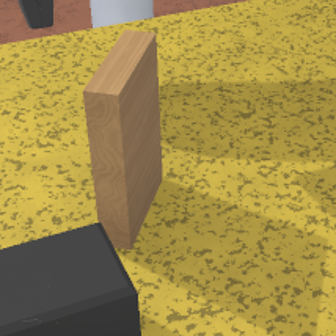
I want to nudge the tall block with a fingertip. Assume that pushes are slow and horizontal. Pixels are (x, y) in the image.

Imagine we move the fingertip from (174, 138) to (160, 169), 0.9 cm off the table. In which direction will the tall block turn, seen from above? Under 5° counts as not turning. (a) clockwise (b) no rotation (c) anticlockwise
b
